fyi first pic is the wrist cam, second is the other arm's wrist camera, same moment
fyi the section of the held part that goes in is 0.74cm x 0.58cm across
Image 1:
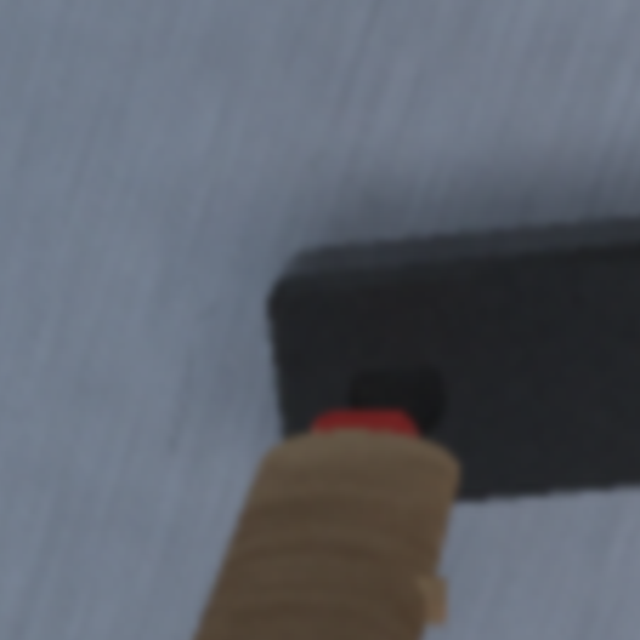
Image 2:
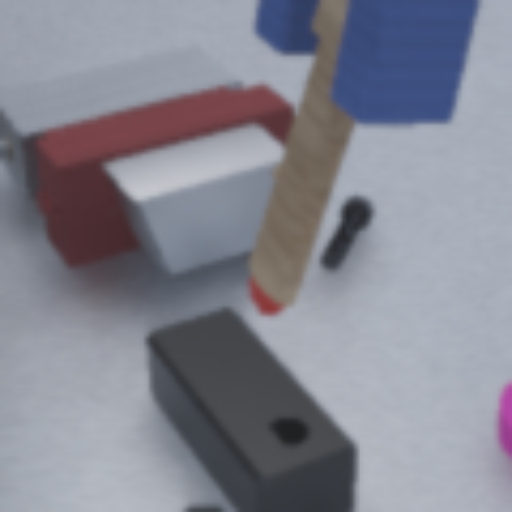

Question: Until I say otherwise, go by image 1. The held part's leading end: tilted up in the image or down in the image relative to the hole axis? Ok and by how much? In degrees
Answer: 15° up
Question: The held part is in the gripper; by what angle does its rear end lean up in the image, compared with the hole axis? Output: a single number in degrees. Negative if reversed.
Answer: -15
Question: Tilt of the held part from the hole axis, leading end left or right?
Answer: right
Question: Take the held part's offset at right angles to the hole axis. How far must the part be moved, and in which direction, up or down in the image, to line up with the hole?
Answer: 4 mm down
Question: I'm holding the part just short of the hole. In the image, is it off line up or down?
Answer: up
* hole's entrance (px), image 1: (397, 397)
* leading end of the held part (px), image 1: (370, 432)
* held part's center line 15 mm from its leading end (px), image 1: (334, 549)
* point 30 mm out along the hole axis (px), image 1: (376, 497)
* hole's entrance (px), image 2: (287, 431)
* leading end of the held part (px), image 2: (264, 306)
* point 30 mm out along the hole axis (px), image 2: (285, 286)
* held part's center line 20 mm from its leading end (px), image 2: (298, 199)
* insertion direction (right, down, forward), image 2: [-0.07, 0.84, 0.54]
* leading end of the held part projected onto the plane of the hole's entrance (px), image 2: (268, 439)
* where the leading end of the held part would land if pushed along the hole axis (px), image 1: (390, 349)
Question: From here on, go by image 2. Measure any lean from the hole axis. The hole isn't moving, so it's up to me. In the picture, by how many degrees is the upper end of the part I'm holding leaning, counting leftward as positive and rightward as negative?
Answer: -16°
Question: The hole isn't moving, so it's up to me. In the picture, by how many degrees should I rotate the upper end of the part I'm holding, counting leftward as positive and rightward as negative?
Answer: 16°
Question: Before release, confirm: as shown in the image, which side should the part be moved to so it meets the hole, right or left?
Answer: Right
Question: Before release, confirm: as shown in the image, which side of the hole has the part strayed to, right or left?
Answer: Left
